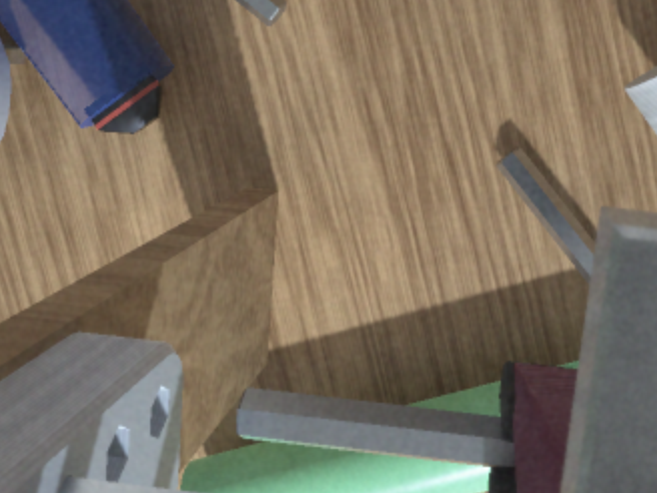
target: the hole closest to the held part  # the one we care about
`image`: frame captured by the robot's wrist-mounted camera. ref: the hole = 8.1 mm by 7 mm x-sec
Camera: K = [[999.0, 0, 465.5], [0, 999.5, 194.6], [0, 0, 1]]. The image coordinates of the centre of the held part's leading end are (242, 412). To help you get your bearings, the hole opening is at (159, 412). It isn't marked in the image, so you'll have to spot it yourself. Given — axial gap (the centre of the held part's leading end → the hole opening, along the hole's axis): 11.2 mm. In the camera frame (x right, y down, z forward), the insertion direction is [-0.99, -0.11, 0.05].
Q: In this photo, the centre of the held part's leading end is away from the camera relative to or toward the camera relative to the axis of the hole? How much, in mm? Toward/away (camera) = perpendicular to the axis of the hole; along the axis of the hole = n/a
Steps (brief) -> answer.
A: Tip at (242, 412), hole at (159, 412)
Gap along the axis ≈ 11.2 mm
Pushed straight in, it lands at (167, 403)
Its miss has a component of 6.0 px away from the camera
Scale that way ≈ 2.19 px/mm
Offset = 6.0 / 2.19 = 2.7 mm
Answer: Away, 2.7 mm
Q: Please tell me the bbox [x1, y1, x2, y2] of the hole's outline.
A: [150, 386, 169, 438]
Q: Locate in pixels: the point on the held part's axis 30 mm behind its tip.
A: (446, 436)
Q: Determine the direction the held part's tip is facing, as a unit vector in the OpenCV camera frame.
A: [-0.99, -0.10, 0.05]
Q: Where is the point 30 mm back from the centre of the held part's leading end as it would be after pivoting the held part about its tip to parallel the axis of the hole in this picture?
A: (446, 436)
